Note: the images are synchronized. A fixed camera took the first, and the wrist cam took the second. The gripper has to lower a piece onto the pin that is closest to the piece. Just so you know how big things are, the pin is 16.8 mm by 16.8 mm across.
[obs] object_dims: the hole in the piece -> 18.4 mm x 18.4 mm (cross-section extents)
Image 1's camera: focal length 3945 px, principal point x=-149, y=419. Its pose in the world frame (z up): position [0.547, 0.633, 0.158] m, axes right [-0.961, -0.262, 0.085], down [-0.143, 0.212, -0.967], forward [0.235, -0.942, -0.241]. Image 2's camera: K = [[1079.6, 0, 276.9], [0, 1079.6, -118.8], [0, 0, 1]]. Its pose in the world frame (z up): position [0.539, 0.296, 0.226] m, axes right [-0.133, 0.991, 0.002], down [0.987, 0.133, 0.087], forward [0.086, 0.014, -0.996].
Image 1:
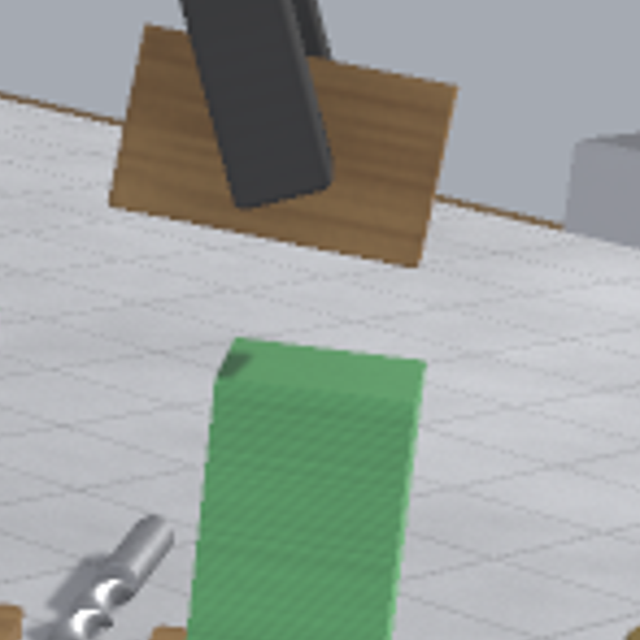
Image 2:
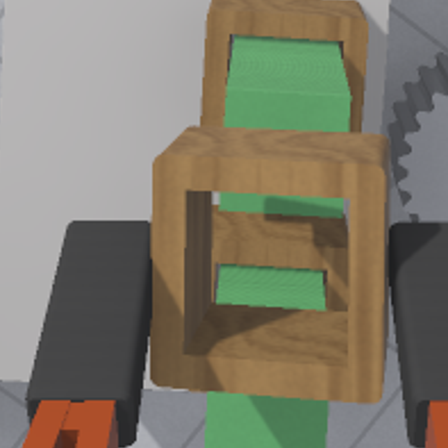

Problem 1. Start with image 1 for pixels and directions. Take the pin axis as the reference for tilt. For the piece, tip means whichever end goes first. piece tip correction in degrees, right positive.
5
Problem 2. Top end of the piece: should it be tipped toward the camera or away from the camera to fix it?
toward
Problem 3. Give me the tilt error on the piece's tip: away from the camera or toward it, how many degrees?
Toward the camera, 8°
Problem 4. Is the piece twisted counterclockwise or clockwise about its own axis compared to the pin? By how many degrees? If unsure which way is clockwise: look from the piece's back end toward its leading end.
3 degrees counterclockwise
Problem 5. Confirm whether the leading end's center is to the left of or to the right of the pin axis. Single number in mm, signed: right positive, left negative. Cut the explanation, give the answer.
-6.3
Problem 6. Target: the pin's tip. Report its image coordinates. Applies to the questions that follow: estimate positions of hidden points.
x=322, y=368
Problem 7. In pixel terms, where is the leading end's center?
x=264, y=232
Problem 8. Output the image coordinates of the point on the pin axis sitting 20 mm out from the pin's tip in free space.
x=350, y=140
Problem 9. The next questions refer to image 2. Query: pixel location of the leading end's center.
x=284, y=233
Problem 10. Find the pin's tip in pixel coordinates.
x=284, y=154
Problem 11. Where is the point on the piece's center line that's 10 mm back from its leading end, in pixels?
x=272, y=261
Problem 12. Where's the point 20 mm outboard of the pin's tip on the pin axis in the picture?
x=286, y=212
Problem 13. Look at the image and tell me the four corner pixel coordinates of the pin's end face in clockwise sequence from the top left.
x=226, y=89, x=351, y=97, x=342, y=218, x=218, y=210
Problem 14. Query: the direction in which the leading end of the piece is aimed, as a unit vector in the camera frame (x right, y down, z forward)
[0.14, 0.01, 0.99]
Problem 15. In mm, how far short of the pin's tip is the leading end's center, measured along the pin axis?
11.3 mm
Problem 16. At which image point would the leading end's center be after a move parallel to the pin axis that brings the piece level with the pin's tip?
x=283, y=199
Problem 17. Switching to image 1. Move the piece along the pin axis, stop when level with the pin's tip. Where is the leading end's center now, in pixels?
x=249, y=360
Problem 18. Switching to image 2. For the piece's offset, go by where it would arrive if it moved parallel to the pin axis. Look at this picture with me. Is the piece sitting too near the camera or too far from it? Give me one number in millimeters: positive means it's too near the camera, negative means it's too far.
-6.3 mm
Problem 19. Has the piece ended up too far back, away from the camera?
Yes
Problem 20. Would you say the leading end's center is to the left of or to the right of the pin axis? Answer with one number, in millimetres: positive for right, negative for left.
-0.2
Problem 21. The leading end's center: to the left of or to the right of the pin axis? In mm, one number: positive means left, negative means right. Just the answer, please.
0.2
